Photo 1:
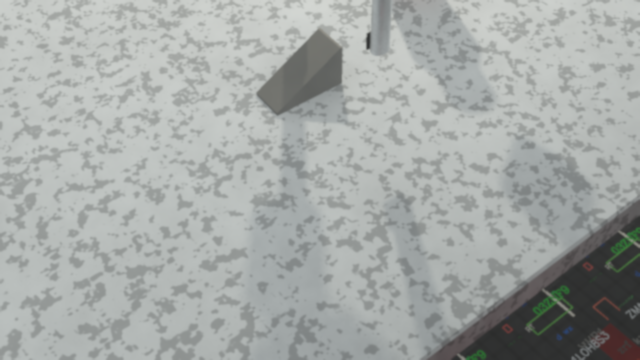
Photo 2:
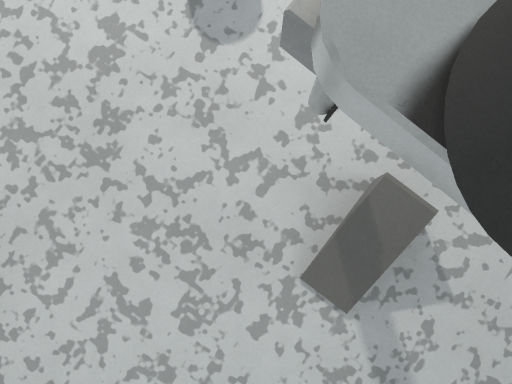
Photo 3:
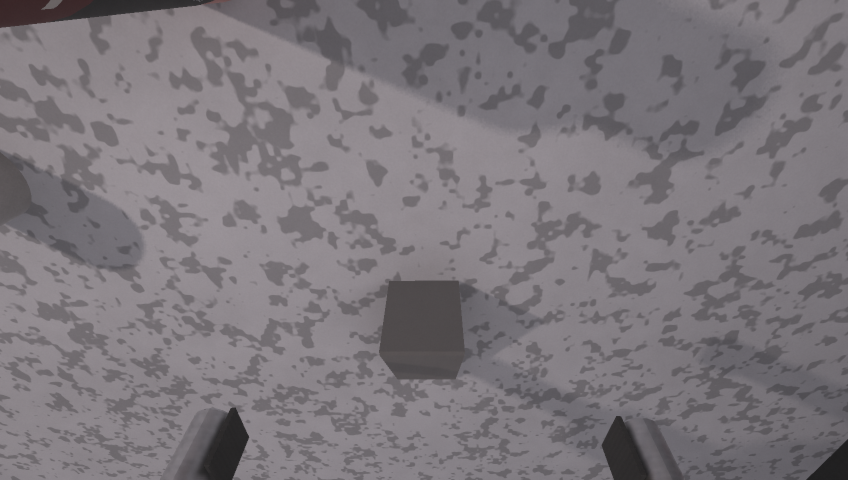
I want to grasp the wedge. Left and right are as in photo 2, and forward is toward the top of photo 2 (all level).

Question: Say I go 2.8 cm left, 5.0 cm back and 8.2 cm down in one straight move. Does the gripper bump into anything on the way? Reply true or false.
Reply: true
